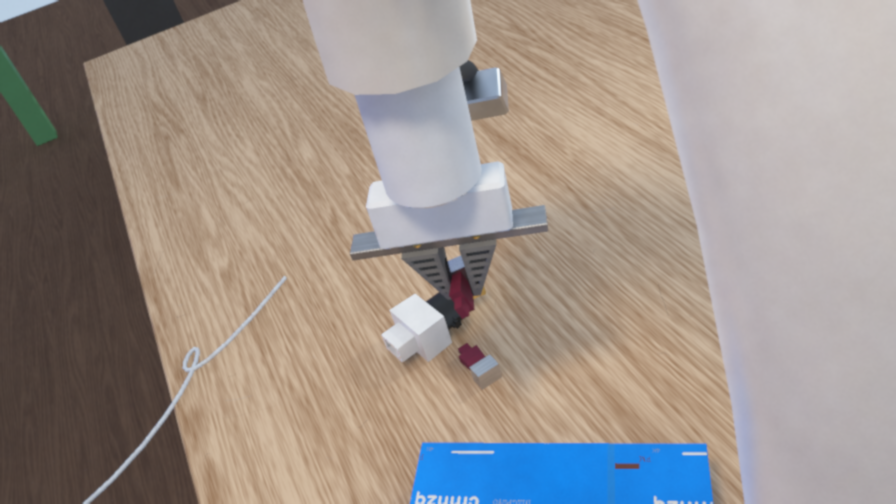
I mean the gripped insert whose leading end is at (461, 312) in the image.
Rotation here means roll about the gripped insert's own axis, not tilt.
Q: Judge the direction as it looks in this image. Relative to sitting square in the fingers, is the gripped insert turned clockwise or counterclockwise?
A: counterclockwise

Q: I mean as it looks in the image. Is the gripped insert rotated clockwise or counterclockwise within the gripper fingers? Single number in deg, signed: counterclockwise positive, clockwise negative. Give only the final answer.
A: 18.1
